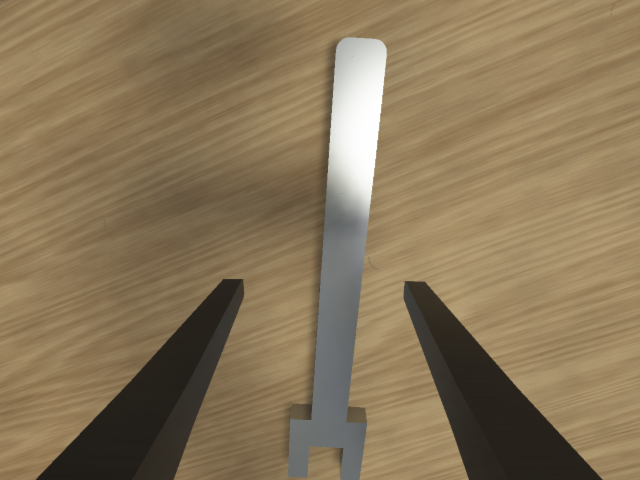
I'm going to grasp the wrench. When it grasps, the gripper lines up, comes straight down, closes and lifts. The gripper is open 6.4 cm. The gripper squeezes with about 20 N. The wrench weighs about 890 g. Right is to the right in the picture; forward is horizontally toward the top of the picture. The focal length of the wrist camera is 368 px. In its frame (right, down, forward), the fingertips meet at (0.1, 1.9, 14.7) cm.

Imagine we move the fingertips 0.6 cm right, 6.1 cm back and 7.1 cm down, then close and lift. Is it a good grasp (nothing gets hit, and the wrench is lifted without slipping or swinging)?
Yes
